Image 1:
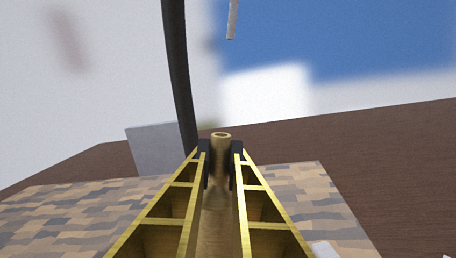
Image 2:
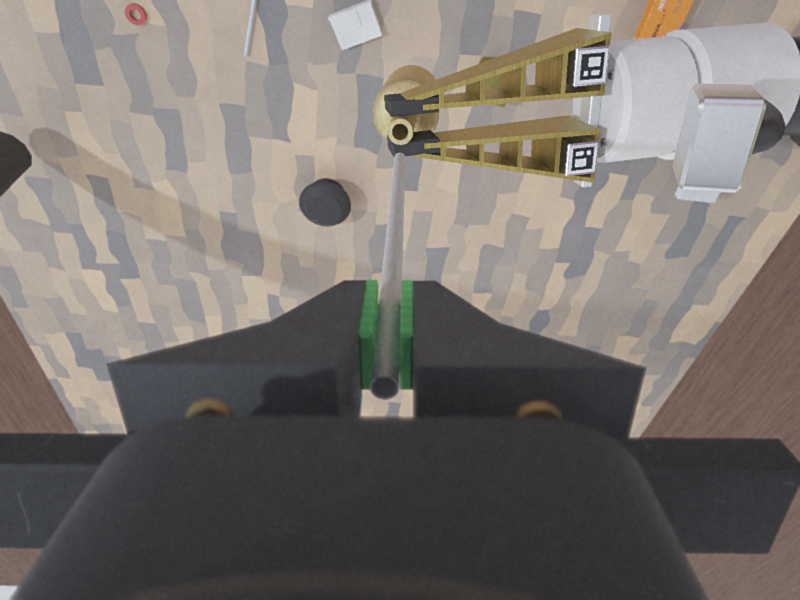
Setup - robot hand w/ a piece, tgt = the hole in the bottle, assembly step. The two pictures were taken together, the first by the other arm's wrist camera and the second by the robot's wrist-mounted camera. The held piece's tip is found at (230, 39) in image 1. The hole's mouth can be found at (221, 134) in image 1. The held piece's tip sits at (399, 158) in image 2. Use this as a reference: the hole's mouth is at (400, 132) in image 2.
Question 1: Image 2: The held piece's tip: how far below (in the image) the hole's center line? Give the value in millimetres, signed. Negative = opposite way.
-2

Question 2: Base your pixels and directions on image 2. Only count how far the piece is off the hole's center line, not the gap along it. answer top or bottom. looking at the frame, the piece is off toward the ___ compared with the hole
top

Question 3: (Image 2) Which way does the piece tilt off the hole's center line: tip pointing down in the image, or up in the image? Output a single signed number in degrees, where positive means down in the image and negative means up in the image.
3

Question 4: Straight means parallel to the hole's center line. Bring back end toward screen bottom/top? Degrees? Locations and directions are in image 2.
Toward screen bottom, 3°

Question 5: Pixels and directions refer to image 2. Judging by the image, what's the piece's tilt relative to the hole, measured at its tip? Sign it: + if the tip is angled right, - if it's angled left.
-3°

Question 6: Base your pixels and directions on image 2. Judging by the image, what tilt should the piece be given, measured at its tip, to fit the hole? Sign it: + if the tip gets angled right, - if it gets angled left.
3°
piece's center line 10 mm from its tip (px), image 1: (232, 18)
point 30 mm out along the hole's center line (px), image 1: (223, 84)
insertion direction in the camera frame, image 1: [-0.06, 0.97, 0.22]
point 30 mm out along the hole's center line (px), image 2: (394, 148)
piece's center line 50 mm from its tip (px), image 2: (397, 193)
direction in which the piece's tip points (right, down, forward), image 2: [0.00, -0.46, 0.89]
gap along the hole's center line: 54 mm
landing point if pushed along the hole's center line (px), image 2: (408, 127)
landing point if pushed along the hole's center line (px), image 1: (224, 136)

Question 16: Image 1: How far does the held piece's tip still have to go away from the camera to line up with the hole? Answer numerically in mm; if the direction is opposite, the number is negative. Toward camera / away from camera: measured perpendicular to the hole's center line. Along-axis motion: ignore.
4

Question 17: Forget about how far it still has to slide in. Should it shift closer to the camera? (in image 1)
No
